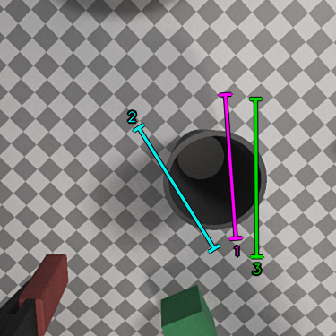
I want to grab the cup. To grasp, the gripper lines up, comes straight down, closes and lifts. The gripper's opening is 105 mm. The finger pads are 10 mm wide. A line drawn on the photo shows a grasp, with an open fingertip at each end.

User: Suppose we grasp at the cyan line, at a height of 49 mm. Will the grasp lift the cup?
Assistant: No
